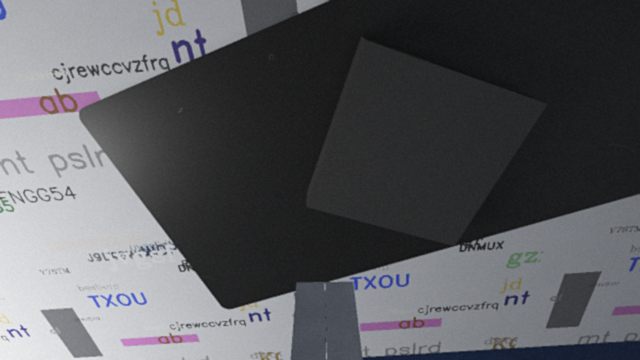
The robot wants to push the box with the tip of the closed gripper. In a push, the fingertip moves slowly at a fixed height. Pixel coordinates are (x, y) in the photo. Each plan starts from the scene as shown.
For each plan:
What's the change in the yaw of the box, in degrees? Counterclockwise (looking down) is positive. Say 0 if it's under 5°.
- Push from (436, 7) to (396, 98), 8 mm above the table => 16
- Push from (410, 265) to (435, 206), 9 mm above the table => 14
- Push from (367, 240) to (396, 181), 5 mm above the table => 0
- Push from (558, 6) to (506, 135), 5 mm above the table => -22
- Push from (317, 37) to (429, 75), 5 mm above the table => -28
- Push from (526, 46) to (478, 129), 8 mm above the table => -17
